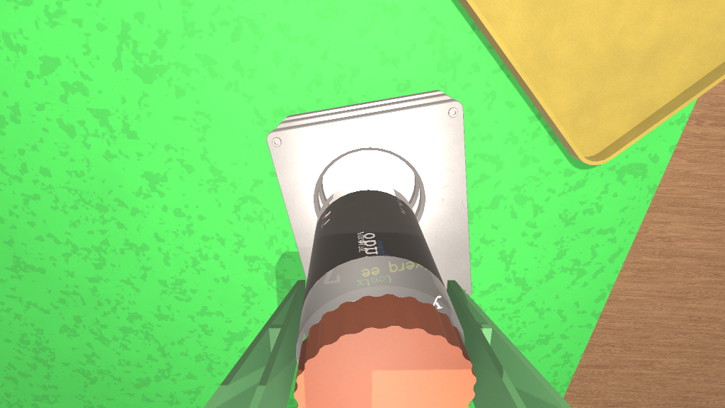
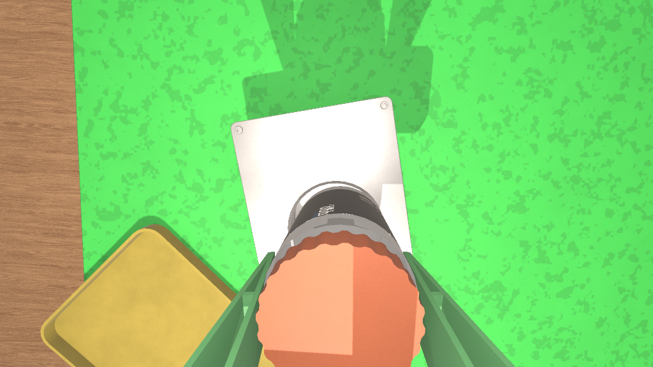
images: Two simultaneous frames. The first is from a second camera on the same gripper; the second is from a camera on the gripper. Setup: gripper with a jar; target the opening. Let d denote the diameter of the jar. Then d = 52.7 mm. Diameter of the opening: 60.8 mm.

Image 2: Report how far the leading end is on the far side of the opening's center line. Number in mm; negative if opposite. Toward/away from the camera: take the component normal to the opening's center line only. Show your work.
Image 2: leading end at [340, 228], opening at [335, 228]
Image 1: leading end at [366, 226], opening at [369, 202]
Let g be the gap along the axis, d the offset away from image 2's camera, and s the offset to the right in image 2
s ≈ 2.7 mm
In image 2 it looks 0.2 mm out along the axis: 0.28 g + 0.96 d - 0.02 s = 0.2
In image 1 it looks 13.0 mm out along the axis: 0.41 g - 0.91 d + 0.07 s = 13.0
Solving: g = 19.3 mm, d = -5.4 mm
So: -5.4
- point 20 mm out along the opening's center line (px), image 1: [370, 217]
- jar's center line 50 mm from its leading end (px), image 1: [373, 284]
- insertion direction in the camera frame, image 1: [0.00, -0.41, 0.91]
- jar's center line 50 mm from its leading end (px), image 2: [339, 260]
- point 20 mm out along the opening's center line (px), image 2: [336, 237]
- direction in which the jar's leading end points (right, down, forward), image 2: [0.04, -0.14, 0.99]
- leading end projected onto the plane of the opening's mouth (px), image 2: [338, 220]
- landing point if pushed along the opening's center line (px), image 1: [365, 211]

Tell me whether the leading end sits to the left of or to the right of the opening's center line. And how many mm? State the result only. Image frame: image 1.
left, 2.2 mm

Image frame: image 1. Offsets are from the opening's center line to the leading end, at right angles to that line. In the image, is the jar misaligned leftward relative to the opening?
Yes
